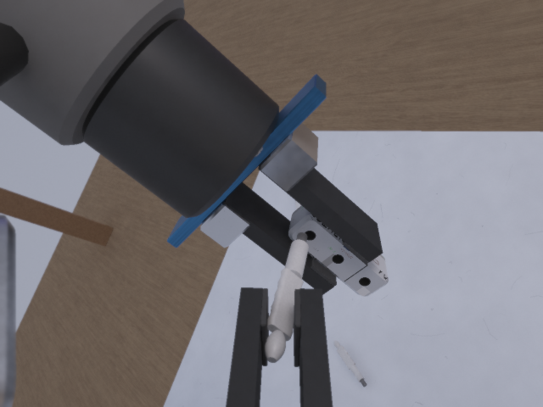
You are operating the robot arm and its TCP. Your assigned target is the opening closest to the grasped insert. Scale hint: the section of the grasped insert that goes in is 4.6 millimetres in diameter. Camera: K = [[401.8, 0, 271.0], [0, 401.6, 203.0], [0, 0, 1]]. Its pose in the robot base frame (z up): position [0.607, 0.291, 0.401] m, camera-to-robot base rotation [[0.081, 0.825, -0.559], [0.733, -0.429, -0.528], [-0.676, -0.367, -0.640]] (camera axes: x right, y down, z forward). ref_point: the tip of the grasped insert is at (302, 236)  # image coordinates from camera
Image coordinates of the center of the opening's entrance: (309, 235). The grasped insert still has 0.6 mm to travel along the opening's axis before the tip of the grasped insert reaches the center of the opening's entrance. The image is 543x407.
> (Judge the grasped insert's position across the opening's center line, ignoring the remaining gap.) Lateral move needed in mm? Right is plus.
3 mm
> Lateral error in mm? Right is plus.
-3 mm
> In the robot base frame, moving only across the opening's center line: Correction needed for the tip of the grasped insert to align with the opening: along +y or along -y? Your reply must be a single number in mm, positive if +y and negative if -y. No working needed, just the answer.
3
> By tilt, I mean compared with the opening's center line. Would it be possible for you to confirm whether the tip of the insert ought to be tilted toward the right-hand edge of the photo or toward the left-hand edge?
It ought to be tilted toward the left-hand edge.
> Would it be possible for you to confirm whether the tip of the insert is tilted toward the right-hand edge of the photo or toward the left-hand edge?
It is tilted toward the right-hand edge.
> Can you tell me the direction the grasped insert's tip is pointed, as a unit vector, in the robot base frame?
[-0.90, -0.01, -0.44]
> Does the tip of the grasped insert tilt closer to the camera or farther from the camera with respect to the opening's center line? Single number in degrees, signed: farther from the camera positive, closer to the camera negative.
-6
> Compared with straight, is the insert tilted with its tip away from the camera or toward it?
It's tilted with its tip toward the camera.
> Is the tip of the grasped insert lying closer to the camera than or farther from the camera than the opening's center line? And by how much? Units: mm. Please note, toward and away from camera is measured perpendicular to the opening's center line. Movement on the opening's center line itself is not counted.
0 mm
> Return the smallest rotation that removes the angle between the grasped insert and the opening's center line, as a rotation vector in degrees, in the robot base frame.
[-3, -1, 6]
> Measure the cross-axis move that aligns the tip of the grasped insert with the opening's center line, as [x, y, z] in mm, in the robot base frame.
[0.6, 2.6, -1.8]
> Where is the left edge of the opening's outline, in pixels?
(303, 234)
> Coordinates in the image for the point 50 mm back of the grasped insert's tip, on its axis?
(279, 330)
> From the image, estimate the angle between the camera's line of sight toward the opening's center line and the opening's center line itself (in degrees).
34 degrees
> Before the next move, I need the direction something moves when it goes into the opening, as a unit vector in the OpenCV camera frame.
[0.14, -0.50, 0.86]
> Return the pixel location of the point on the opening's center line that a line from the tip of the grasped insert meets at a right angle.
(309, 236)
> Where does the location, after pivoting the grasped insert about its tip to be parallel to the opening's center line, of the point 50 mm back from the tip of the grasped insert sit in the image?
(291, 322)
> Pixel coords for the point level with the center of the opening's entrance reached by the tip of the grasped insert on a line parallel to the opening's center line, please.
(302, 235)
